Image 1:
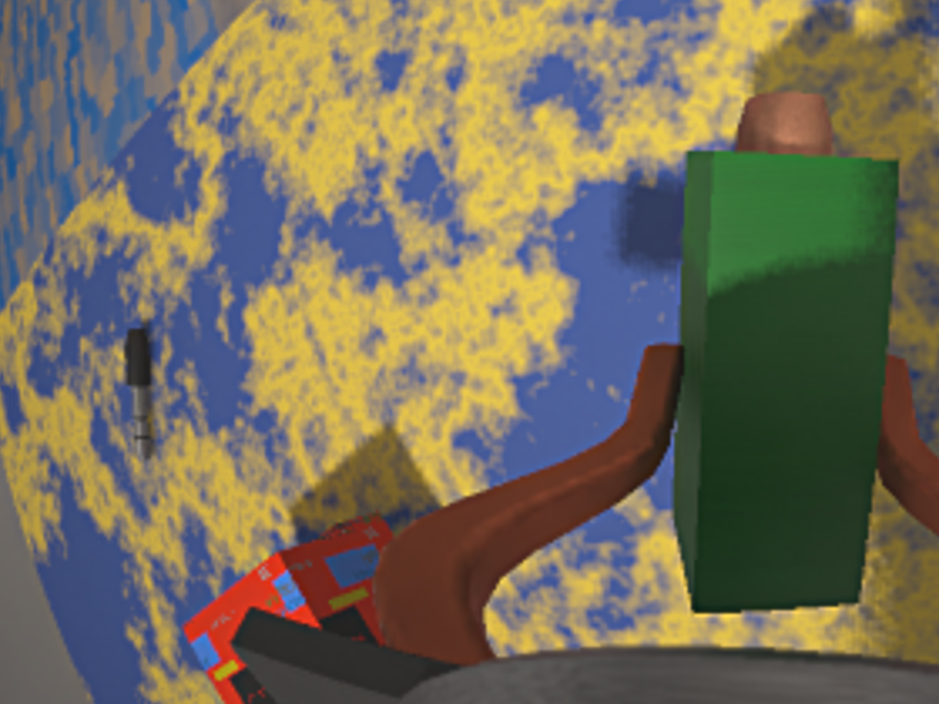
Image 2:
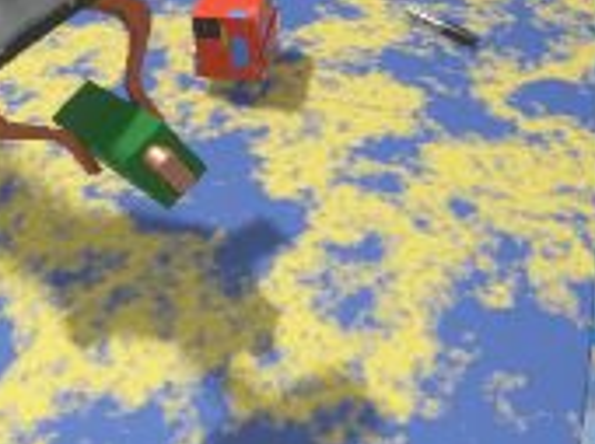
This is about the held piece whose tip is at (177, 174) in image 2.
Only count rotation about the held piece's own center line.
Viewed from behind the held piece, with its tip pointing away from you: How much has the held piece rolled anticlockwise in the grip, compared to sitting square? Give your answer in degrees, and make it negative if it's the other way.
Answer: -12
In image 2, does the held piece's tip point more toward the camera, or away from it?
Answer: toward
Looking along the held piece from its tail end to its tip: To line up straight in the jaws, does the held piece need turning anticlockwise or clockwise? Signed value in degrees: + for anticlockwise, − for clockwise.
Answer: 12
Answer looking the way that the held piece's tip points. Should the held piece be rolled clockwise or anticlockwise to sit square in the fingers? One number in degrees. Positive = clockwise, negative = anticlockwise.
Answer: -12
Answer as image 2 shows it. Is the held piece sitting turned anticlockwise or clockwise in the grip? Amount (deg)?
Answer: anticlockwise, 12°
